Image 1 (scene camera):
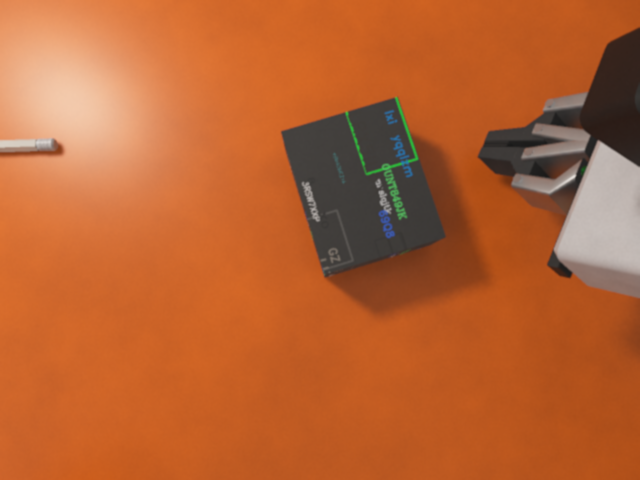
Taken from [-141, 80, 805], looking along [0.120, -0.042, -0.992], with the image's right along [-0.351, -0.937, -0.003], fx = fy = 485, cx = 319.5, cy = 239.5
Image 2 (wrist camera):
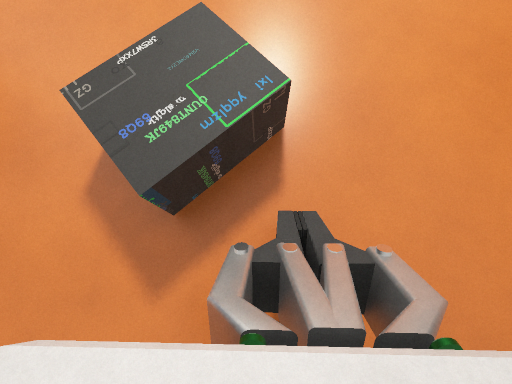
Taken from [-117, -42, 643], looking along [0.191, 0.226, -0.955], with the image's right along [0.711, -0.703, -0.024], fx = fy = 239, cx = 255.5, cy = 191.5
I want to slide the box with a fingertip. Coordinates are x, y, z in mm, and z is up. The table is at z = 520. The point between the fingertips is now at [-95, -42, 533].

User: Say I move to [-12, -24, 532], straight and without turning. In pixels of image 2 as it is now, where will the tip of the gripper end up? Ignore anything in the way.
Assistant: [374, 99]

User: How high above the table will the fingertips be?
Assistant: 12 mm

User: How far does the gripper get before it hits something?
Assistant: All the way
